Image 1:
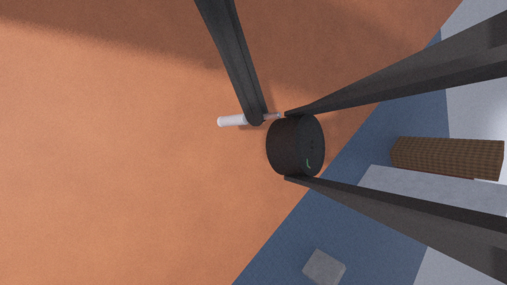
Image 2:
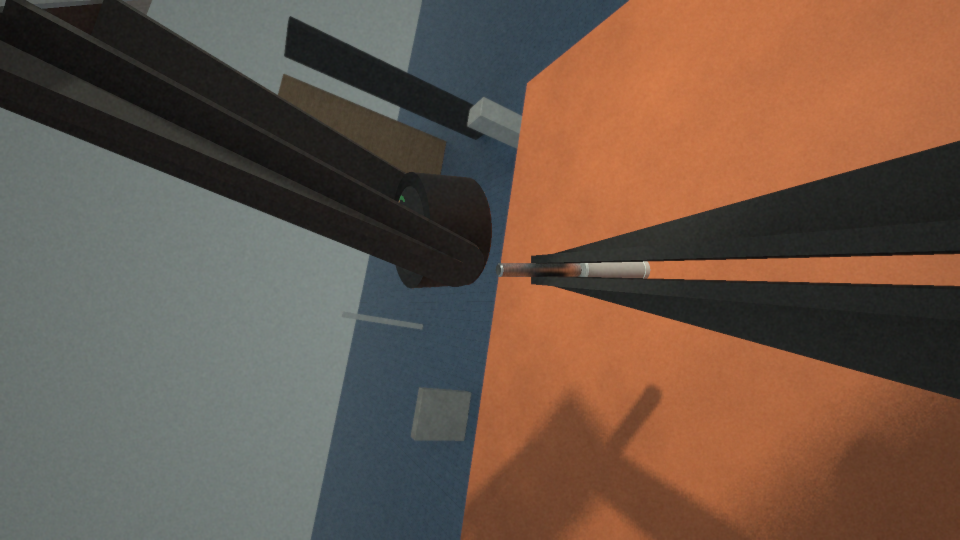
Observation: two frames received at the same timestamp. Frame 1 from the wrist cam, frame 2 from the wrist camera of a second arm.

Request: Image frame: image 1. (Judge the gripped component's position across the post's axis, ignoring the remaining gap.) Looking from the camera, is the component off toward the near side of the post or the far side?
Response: Near side
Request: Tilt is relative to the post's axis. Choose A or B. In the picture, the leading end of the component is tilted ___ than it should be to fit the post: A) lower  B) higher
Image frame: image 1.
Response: A
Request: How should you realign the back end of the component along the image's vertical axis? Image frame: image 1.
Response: Tilt it down
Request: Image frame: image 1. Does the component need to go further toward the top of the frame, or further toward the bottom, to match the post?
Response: Further toward the top
